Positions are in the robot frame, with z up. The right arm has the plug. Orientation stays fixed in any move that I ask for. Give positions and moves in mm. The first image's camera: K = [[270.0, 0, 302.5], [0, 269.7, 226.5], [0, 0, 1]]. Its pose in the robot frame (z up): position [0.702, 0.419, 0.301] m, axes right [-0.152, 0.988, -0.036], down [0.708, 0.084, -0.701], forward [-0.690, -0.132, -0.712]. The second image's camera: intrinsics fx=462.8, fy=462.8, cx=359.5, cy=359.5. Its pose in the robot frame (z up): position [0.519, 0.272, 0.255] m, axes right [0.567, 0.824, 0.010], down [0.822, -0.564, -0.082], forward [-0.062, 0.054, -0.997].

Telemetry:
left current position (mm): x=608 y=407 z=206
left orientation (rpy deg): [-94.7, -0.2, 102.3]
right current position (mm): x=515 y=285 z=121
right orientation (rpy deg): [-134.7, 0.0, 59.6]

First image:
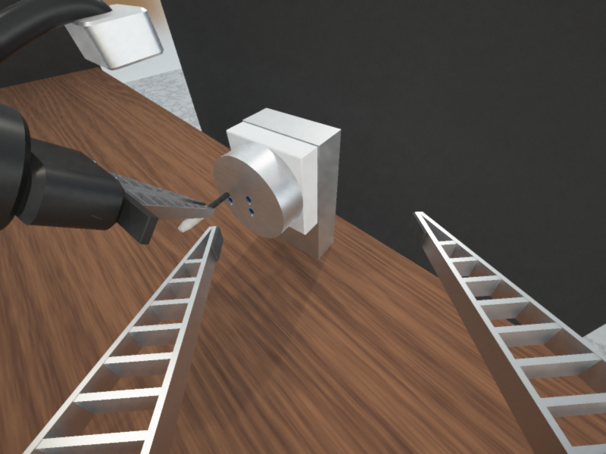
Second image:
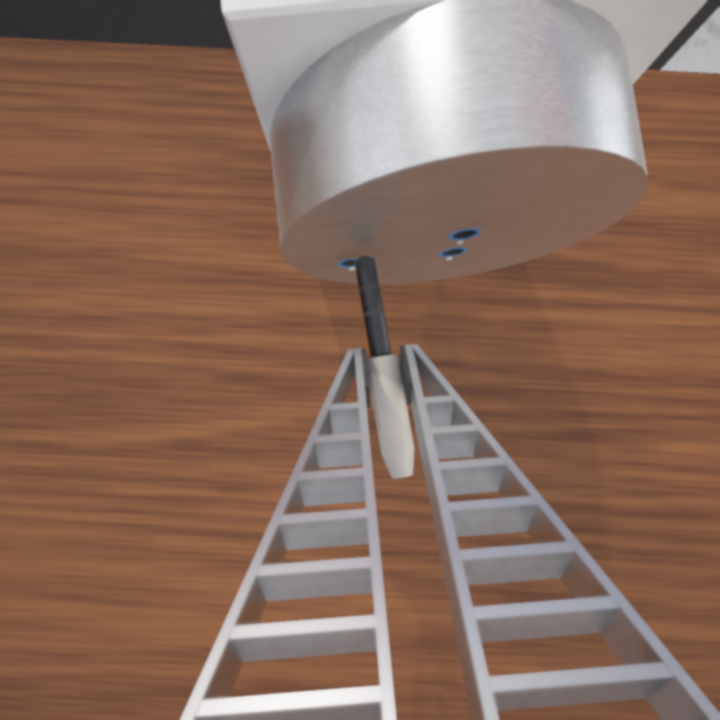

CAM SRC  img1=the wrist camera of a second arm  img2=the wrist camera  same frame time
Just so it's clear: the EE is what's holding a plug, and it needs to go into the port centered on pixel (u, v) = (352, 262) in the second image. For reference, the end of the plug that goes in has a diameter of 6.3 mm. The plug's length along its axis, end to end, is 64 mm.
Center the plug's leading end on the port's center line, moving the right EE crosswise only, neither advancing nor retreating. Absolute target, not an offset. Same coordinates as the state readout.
x=513 y=282 z=109
